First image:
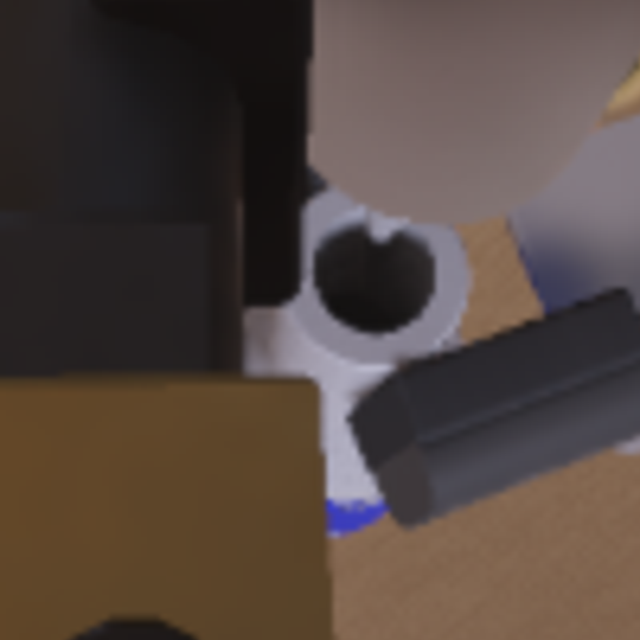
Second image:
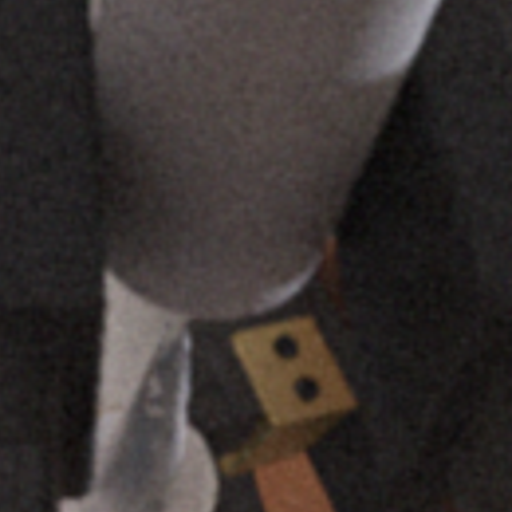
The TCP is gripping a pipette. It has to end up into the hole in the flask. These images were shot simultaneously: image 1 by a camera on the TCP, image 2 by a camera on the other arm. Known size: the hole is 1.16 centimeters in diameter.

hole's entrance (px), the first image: (374, 270)
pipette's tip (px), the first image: (380, 226)
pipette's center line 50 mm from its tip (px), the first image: (438, 43)
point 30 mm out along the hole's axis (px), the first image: (398, 198)
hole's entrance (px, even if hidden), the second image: (204, 208)
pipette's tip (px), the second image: (176, 328)
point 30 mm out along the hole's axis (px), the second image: (165, 363)
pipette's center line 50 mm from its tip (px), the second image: (135, 486)
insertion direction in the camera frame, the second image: [0.00, -0.54, -0.84]
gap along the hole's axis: 25.3 mm
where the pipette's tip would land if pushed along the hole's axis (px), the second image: (211, 190)
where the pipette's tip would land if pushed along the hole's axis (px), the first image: (362, 283)
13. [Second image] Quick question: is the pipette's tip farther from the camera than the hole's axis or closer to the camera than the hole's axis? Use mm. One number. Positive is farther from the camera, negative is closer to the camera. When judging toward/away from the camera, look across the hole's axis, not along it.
1.6
